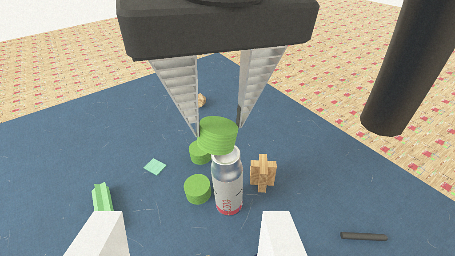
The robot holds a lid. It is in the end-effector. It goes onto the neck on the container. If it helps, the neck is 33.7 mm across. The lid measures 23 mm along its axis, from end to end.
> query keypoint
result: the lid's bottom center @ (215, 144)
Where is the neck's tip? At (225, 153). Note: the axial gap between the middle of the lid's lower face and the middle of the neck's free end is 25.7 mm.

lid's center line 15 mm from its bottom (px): (217, 131)
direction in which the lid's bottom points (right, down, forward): [-0.18, 0.87, 0.46]
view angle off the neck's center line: 41°
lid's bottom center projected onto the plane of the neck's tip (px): (217, 160)
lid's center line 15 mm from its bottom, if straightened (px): (214, 133)

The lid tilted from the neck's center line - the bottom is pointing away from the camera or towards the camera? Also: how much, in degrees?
13° towards

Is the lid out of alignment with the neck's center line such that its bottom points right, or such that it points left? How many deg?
14° left

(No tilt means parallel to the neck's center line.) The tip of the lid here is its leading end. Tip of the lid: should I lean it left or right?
Right.

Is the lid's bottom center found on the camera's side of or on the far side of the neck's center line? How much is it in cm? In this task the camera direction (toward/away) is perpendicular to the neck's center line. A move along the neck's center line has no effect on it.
0.89 cm to the camera's side

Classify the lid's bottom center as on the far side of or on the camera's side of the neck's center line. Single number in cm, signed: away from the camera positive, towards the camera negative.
-0.89

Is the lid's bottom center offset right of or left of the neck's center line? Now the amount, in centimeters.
1.01 cm left

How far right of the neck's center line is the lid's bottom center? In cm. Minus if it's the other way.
-1.01
